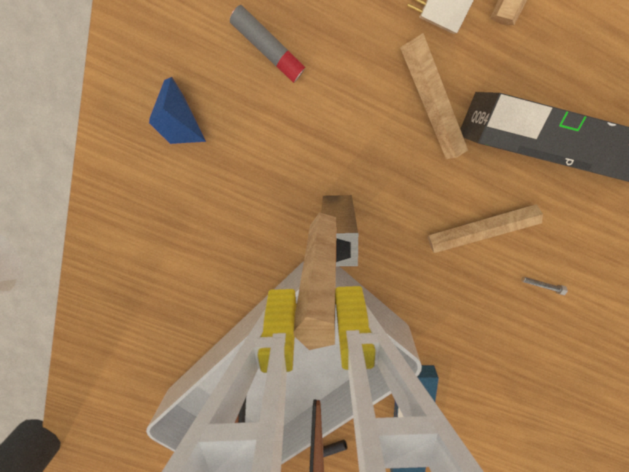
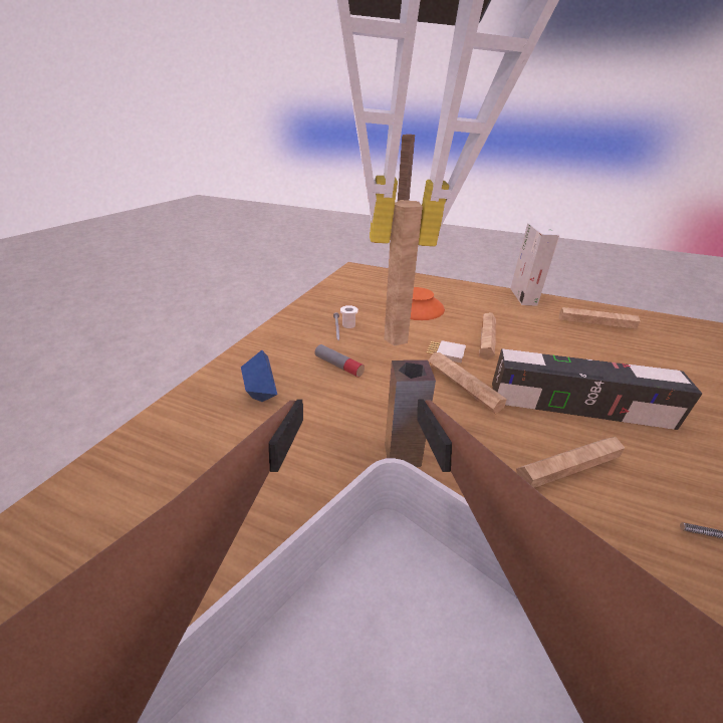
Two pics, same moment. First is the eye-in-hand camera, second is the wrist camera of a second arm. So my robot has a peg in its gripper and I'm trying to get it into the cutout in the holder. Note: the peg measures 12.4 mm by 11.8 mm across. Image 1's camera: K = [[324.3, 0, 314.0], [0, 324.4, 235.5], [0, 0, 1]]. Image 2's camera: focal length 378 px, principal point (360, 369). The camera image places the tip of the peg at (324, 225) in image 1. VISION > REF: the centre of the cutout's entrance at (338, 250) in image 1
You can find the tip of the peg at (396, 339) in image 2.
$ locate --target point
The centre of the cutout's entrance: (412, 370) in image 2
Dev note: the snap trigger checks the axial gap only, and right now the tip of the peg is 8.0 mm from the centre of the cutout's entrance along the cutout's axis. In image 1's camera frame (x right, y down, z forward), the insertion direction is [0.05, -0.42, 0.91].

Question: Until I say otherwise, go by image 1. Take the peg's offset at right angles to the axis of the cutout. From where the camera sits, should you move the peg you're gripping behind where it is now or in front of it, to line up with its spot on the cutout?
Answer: Behind
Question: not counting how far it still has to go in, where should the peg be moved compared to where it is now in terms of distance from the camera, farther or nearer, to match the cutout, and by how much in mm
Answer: farther, 16.8 mm
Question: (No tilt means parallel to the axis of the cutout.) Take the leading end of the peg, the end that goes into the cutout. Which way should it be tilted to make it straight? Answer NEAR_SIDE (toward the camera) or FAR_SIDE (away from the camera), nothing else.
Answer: FAR_SIDE
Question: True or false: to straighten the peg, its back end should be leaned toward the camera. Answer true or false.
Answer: true
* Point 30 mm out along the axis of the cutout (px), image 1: (339, 283)
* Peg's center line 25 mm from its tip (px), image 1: (322, 253)
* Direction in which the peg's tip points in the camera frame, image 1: [0.06, -0.47, 0.88]
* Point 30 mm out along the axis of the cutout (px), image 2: (419, 315)
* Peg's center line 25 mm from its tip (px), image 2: (400, 295)
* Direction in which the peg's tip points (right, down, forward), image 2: [-0.01, 0.79, 0.62]
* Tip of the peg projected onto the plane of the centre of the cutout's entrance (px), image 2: (395, 352)
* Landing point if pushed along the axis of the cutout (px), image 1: (324, 218)
